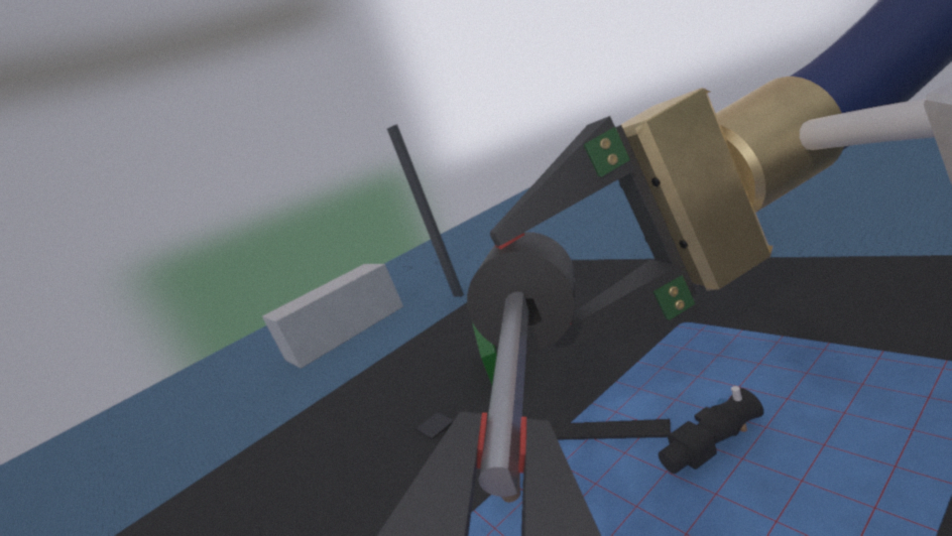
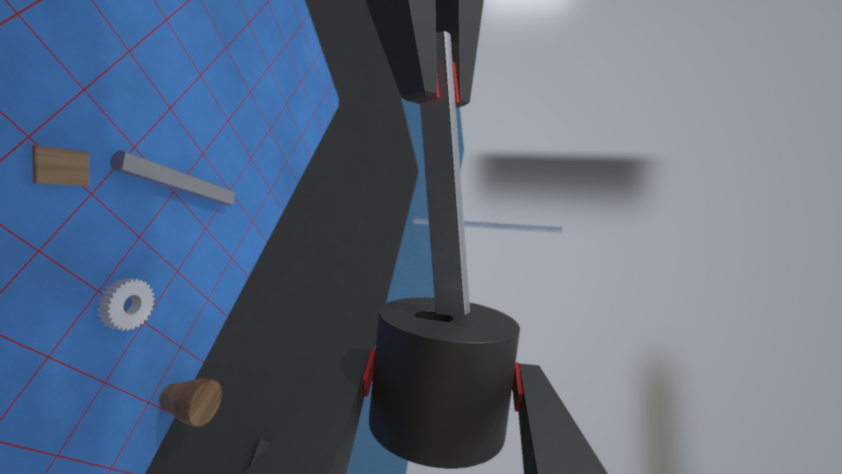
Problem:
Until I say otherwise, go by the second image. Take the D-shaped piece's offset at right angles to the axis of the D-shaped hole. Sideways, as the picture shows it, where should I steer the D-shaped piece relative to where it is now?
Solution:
Further left
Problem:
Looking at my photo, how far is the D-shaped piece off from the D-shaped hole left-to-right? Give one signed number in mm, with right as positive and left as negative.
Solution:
+6.5 mm
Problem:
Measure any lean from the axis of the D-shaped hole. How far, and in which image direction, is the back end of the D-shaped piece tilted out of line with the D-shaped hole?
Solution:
11° to the left
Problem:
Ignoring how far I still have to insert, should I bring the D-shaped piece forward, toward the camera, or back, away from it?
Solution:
I should bring it forward.
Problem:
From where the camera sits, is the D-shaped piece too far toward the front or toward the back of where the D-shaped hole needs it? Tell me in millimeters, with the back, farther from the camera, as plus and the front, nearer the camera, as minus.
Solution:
+1.9 mm
